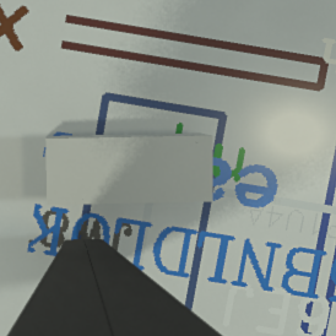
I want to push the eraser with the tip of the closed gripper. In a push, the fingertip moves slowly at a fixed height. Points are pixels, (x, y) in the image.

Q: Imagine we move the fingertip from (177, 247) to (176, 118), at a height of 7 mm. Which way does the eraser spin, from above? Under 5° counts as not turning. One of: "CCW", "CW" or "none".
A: CCW
